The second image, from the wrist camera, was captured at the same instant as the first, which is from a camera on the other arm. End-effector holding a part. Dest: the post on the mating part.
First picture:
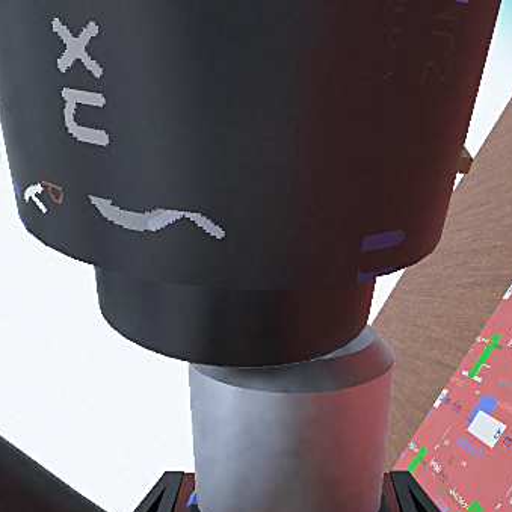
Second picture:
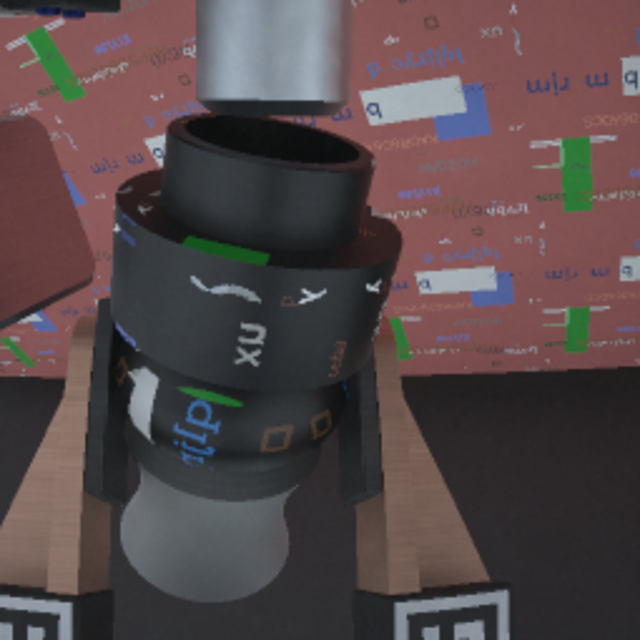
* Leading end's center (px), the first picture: (237, 297)
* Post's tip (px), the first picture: (291, 329)
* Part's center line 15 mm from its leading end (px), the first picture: (244, 128)
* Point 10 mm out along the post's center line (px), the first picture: (293, 220)
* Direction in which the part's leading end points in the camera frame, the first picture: [-0.09, 0.84, 0.54]
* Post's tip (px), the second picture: (273, 113)
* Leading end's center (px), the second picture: (272, 136)
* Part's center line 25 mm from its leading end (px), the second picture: (242, 316)
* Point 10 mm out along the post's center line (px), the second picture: (272, 189)
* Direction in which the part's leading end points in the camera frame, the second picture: [0.14, -0.86, -0.50]
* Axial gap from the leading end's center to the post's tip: 2.6 mm
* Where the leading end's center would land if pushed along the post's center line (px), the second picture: (273, 115)
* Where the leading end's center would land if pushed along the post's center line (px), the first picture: (238, 322)
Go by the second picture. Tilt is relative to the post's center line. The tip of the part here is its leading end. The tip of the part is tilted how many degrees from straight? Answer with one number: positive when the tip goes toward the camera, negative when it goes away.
+8°
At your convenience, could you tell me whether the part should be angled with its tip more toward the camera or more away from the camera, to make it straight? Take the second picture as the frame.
Away
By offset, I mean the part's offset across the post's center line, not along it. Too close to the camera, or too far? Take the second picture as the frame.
Too close.
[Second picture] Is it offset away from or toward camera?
Toward
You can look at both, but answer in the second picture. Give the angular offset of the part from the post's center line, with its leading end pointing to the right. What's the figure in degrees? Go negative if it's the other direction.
8
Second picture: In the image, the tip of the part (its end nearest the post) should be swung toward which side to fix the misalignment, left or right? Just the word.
left
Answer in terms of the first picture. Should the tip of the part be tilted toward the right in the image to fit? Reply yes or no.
yes
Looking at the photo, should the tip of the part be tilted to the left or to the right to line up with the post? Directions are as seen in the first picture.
To the right.
